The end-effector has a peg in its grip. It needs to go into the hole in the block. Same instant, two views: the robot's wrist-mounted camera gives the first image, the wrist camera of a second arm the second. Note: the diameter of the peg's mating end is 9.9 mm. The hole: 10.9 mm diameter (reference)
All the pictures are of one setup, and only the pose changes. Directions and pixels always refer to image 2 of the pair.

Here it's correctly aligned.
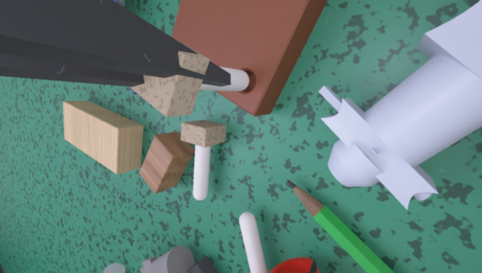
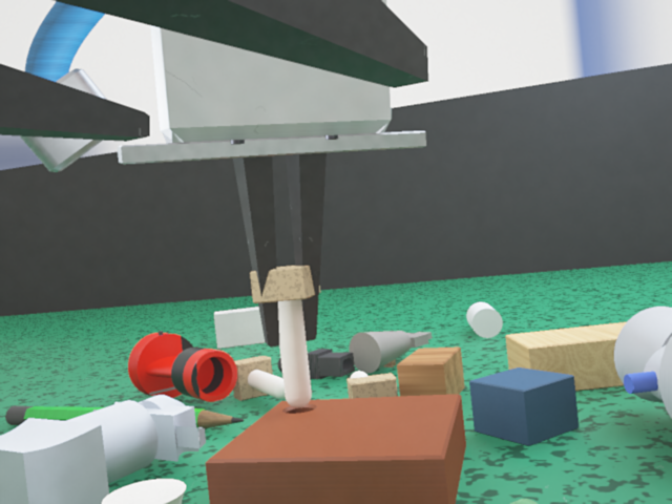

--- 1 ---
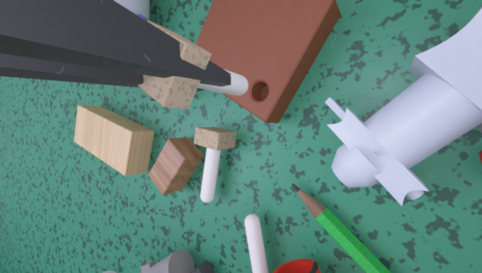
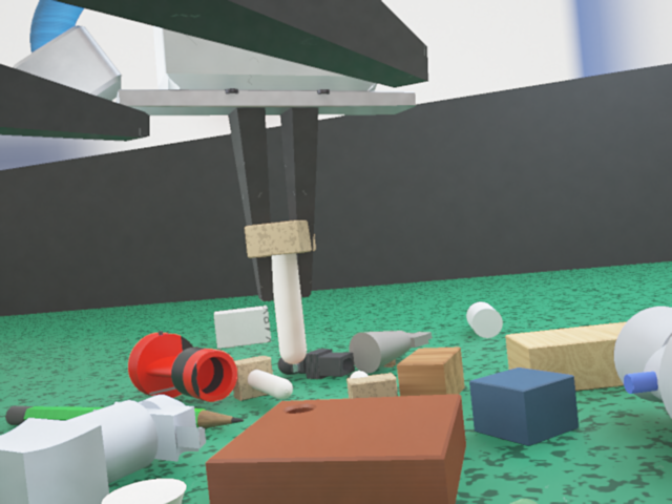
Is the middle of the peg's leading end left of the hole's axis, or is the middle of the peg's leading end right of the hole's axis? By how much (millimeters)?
Left, 0.1 mm
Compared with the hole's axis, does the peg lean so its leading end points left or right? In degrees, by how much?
0.0°
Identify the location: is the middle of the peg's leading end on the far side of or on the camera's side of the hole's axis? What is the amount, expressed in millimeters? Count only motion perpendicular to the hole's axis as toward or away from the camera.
Camera's side, 0.1 mm
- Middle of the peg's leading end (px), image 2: [294, 363]
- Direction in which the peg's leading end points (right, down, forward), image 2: [0.10, 0.99, 0.02]
